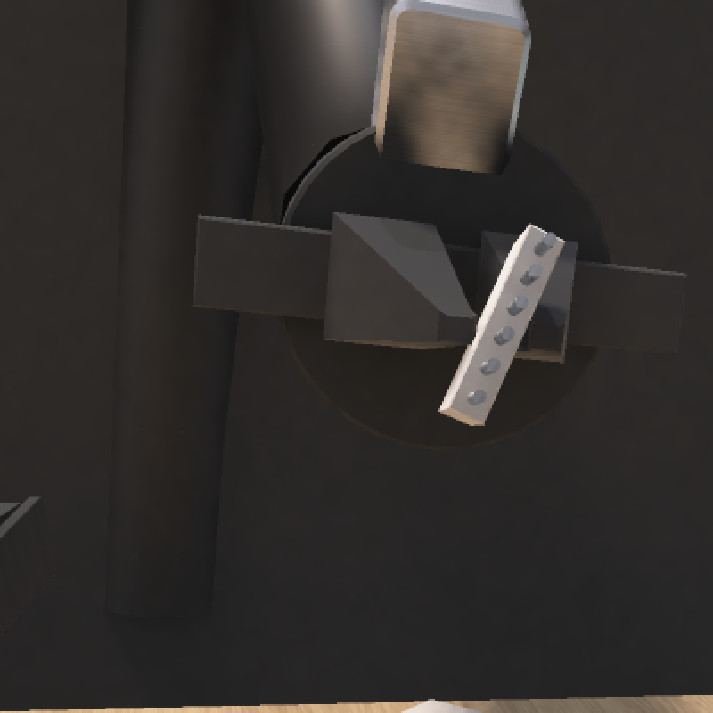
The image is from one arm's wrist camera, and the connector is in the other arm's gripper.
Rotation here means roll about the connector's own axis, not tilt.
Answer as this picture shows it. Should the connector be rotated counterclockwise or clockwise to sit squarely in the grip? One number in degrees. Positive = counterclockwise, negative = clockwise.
20

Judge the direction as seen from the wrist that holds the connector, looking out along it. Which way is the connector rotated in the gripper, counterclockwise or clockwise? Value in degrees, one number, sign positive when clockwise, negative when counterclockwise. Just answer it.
-20
